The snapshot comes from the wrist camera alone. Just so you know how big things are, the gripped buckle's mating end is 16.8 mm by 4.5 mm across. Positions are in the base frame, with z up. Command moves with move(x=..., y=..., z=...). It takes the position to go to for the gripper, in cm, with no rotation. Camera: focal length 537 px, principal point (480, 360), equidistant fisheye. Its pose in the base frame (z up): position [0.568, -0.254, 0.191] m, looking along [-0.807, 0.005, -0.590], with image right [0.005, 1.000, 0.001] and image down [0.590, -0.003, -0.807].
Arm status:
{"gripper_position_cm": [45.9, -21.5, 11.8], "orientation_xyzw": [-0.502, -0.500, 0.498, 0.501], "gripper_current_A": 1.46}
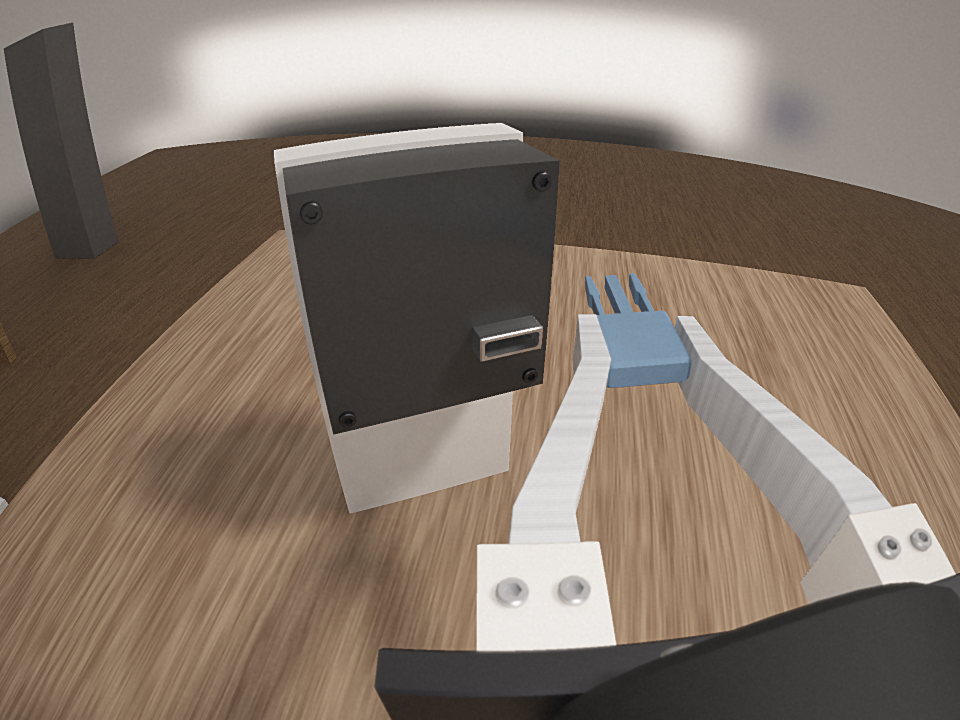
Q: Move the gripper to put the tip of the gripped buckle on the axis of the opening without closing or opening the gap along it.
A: move(x=46.9, y=-24.2, z=9.9)
